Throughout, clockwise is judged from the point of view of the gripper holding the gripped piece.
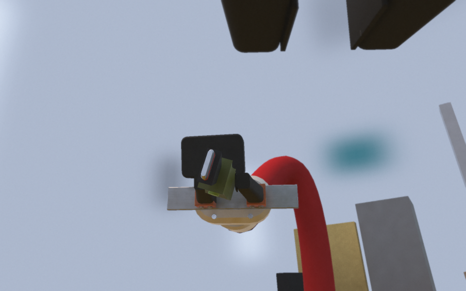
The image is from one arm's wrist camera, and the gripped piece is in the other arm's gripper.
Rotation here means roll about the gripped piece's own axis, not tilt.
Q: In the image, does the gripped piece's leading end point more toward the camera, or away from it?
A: Toward
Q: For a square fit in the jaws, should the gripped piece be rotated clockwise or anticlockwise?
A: Clockwise
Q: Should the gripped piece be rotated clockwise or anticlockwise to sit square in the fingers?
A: Clockwise
